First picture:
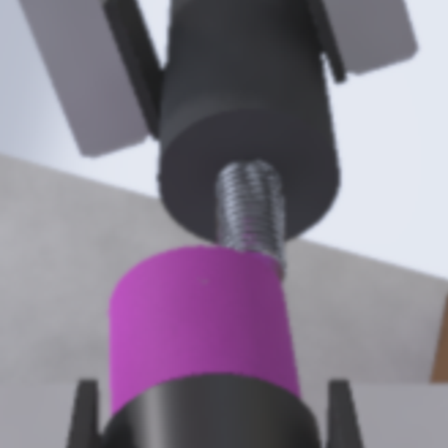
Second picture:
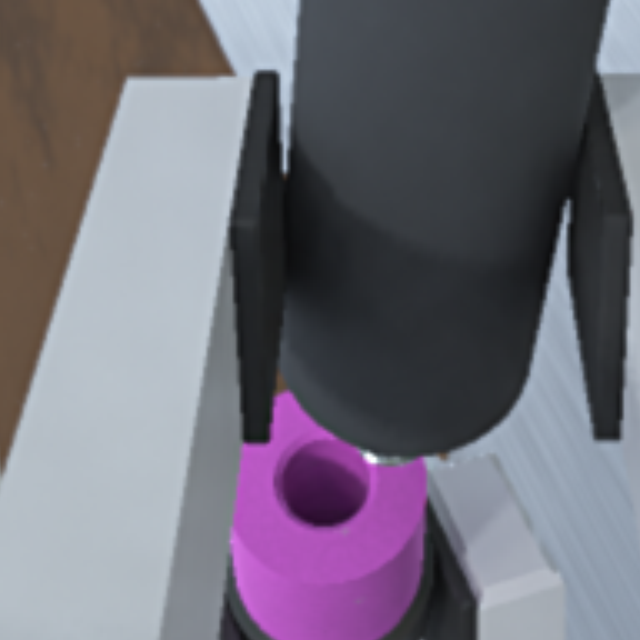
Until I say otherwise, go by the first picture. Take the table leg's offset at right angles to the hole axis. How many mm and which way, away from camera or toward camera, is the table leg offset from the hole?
1.3 mm away from the camera.

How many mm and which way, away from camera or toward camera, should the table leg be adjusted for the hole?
1.3 mm toward the camera.

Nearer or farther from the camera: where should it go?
nearer

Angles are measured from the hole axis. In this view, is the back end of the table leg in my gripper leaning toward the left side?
No

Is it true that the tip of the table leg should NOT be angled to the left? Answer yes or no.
yes

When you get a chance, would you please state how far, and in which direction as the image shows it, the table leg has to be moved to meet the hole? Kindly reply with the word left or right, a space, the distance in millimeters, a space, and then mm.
left 8.1 mm
